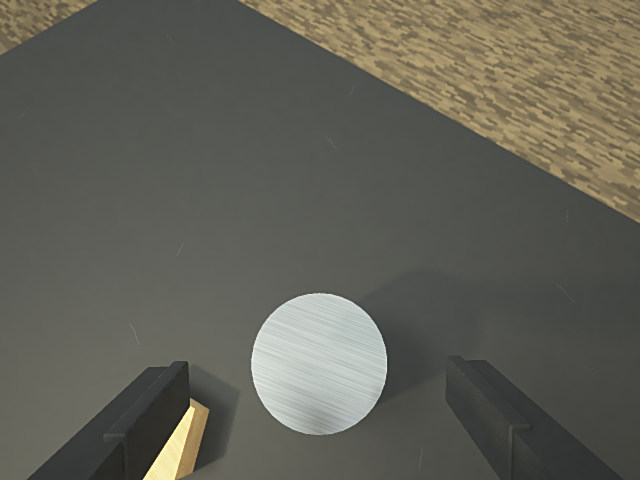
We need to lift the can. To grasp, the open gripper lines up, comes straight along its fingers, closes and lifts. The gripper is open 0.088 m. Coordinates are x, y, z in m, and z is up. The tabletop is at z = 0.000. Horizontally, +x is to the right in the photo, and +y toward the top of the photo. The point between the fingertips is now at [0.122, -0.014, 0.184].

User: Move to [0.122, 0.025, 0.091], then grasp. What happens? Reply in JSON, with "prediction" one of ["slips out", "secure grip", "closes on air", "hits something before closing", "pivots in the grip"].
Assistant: {"prediction": "secure grip"}

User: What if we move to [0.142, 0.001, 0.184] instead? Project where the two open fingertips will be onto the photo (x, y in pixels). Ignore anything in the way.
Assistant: [250, 341] and [493, 336]

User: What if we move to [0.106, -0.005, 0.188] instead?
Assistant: [143, 355] and [398, 349]
